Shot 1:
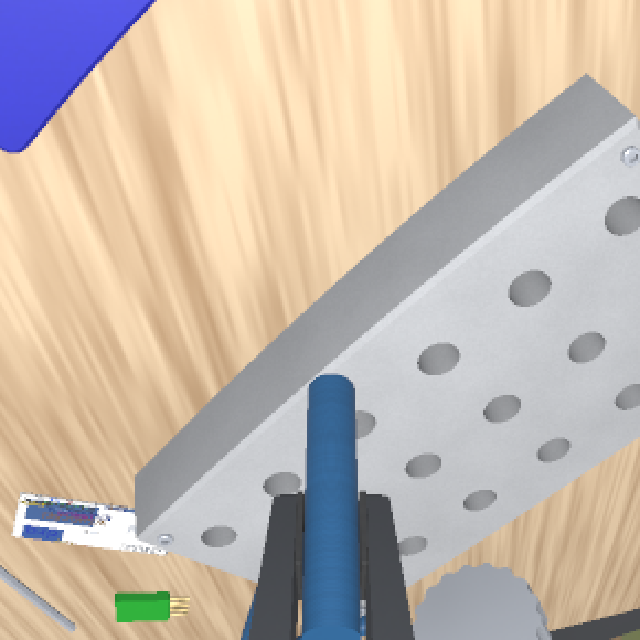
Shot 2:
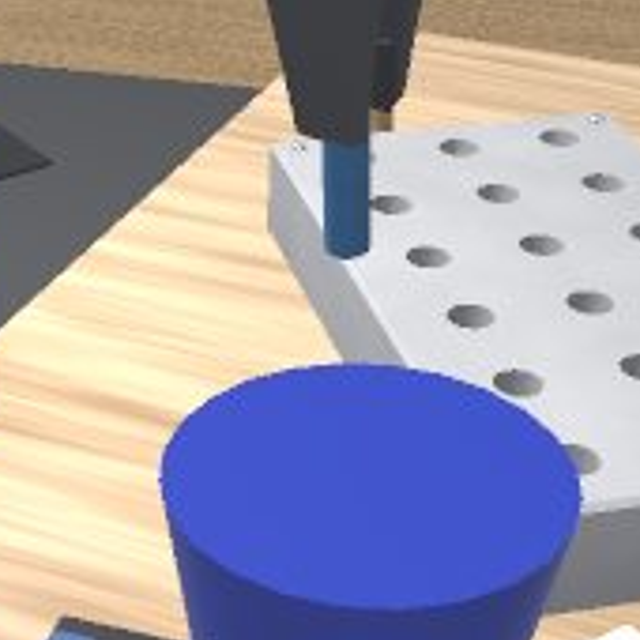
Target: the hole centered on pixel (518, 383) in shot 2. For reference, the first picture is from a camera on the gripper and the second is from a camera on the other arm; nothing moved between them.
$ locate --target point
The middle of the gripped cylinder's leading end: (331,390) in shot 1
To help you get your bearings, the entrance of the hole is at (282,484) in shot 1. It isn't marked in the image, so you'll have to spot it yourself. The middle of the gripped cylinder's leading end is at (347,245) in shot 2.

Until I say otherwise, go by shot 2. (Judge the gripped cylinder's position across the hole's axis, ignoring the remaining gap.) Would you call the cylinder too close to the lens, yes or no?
No
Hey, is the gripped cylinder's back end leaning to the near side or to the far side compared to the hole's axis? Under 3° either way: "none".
near side
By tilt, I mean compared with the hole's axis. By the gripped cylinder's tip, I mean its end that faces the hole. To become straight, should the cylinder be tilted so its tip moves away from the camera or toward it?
It should be tilted so its tip moves toward the camera.
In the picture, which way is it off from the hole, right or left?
left
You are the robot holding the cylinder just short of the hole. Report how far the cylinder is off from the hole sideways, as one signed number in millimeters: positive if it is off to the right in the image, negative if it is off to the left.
-34 mm
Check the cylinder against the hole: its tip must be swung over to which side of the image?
Left
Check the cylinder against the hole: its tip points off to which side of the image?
Right
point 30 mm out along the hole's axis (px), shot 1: (300,590)
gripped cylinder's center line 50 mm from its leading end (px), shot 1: (331,625)
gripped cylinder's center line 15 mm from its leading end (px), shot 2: (346,178)
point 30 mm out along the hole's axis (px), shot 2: (540,233)
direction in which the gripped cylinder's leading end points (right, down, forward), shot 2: [0.09, 0.69, 0.72]
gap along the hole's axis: 12 mm
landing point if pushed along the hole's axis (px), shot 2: (344,300)
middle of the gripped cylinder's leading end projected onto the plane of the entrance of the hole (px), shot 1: (321,350)
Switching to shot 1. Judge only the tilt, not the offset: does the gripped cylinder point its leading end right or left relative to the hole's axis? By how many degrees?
right, 10°
